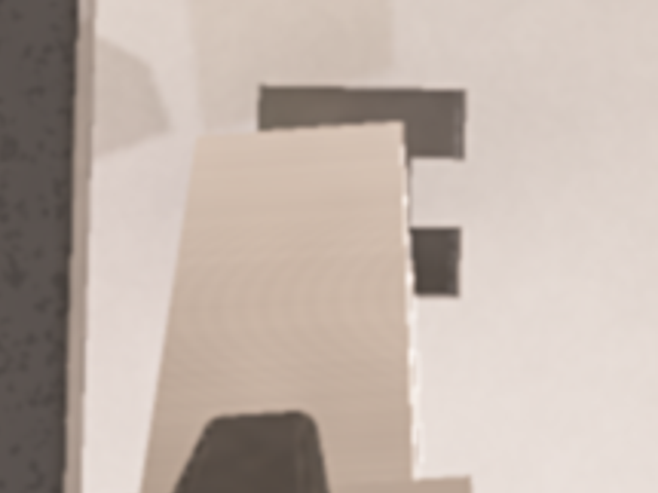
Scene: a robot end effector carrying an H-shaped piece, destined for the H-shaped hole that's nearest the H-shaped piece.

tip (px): (306, 225)
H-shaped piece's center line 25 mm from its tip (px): (299, 373)
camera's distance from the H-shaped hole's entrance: 21.9 cm
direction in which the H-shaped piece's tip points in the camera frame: [0.01, -0.27, 0.96]
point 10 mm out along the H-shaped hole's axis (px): (382, 209)
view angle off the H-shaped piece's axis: 21°
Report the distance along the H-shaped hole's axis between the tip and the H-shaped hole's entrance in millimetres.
Hard to tell from nearly end-on: about 7 to 30 mm. A look from the side would help.
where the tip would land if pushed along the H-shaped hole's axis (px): (286, 206)
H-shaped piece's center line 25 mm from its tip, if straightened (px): (364, 280)
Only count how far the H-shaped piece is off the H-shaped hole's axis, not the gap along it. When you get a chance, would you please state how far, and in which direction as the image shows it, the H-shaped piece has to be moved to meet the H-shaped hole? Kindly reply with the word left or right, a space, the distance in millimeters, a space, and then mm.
right 5 mm
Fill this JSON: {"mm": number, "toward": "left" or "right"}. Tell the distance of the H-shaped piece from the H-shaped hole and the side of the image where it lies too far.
{"mm": 5, "toward": "left"}
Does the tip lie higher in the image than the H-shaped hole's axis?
no
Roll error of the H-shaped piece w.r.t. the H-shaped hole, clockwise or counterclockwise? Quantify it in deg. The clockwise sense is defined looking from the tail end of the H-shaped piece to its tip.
counterclockwise, 7°
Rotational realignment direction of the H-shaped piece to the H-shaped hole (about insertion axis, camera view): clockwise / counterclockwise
clockwise
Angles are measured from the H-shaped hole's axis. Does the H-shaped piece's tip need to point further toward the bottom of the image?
Yes
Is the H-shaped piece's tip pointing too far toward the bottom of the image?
No
